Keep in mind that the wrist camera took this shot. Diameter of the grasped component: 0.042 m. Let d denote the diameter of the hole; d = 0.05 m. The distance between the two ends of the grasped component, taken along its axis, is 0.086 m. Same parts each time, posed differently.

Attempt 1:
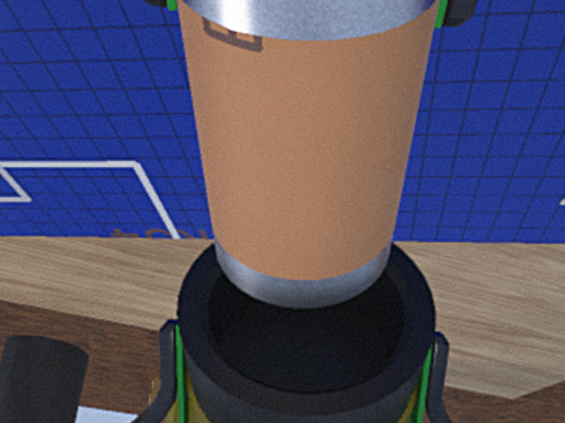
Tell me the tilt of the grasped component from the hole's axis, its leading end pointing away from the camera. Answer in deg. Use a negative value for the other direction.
0

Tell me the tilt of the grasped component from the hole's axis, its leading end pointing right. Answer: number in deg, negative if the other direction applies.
+1

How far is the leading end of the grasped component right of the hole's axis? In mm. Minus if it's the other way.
-2
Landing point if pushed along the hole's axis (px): [301, 275]
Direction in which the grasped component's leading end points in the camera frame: [-0.01, 0.56, 0.83]
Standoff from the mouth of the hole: 10 mm

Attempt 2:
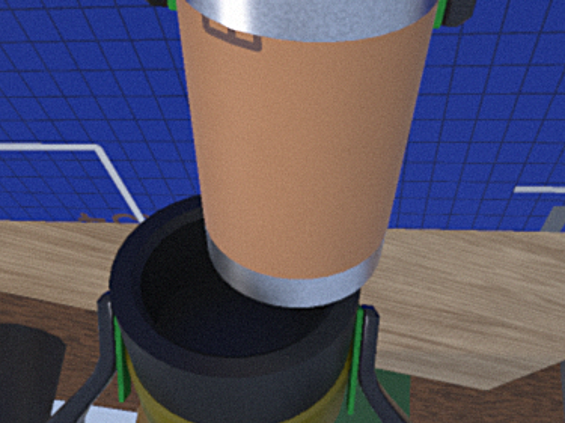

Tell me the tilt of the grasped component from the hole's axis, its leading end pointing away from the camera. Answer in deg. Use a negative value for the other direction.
0

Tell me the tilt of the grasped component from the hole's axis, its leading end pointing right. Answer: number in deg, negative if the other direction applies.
0

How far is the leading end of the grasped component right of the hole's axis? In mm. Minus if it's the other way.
+15
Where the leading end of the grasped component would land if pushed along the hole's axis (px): [293, 274]
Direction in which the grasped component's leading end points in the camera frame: [-0.04, 0.56, 0.83]
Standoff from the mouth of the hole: 10 mm

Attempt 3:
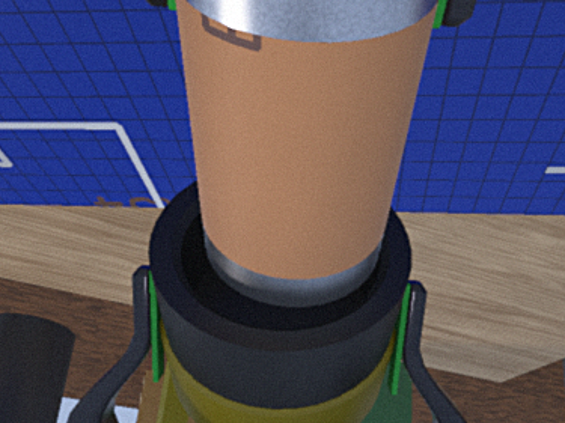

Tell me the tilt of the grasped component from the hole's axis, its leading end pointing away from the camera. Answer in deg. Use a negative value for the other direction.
0

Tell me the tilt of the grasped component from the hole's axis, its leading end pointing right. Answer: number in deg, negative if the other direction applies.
0

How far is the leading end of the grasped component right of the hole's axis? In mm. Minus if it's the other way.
+3
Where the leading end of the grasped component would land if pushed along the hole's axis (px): [292, 247]
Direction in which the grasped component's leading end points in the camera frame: [-0.05, 0.56, 0.83]
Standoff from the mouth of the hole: 1 mm

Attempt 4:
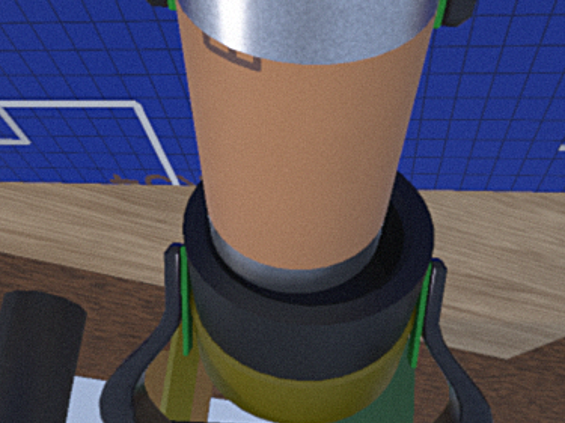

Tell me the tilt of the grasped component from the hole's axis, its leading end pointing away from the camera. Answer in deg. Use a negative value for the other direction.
+4

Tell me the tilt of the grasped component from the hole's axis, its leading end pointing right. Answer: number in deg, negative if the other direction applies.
0

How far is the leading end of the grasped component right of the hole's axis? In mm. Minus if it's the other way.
-3
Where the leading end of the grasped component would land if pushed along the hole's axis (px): [295, 232]
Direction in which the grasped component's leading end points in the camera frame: [-0.04, 0.45, 0.89]
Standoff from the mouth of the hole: 2 mm

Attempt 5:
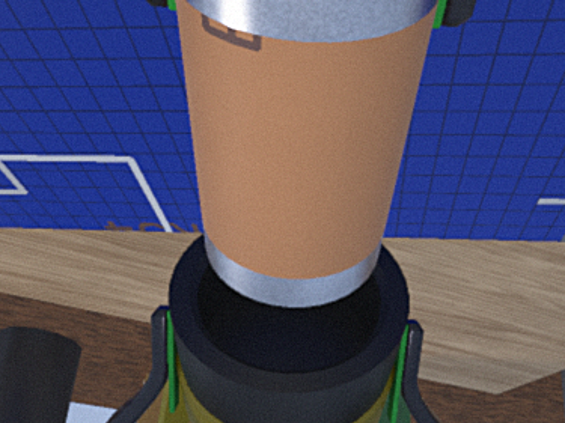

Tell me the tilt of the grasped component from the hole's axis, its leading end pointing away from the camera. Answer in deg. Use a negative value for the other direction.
0

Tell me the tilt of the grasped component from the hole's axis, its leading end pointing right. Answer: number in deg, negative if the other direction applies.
0

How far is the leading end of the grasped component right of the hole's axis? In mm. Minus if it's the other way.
0
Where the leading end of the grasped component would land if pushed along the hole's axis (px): [290, 289]
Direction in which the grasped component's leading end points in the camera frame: [-0.05, 0.56, 0.83]
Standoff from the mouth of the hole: 16 mm

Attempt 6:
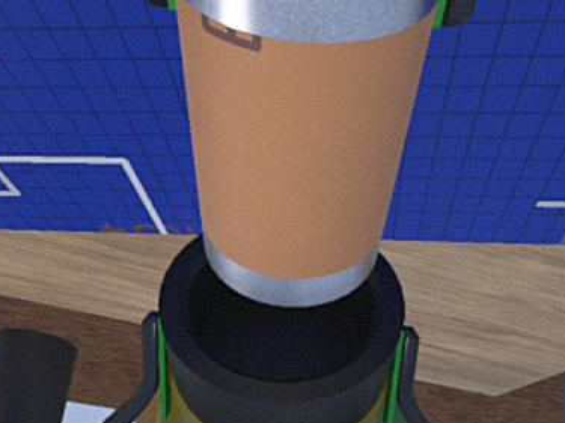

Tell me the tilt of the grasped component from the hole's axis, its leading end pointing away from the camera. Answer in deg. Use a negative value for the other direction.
0

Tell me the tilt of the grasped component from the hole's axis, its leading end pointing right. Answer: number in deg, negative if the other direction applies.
0

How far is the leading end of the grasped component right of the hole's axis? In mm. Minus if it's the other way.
+1
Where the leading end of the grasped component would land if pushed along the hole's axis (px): [289, 285]
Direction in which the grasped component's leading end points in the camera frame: [-0.05, 0.55, 0.83]
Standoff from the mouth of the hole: 15 mm
